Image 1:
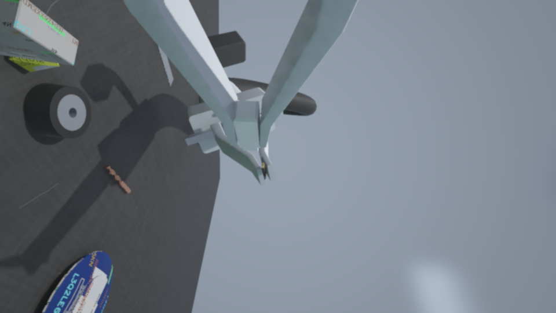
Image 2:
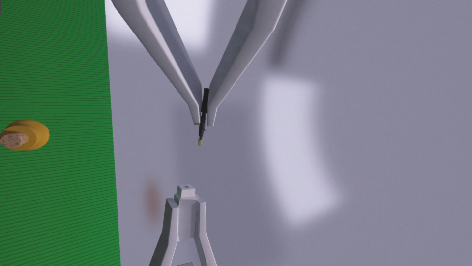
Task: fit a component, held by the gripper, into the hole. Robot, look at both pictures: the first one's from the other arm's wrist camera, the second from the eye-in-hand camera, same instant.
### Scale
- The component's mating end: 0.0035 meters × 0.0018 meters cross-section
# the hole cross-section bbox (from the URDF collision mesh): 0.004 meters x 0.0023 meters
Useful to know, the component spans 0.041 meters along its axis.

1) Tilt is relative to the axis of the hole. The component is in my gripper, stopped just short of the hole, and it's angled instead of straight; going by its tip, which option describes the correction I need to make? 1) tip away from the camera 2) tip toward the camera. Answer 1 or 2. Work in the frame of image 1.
1

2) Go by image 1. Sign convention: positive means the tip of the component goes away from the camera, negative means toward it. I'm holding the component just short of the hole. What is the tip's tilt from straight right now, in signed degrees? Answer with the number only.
-11

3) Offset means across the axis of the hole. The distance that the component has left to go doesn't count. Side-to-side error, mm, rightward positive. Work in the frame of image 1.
7 mm

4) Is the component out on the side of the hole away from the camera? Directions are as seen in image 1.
No
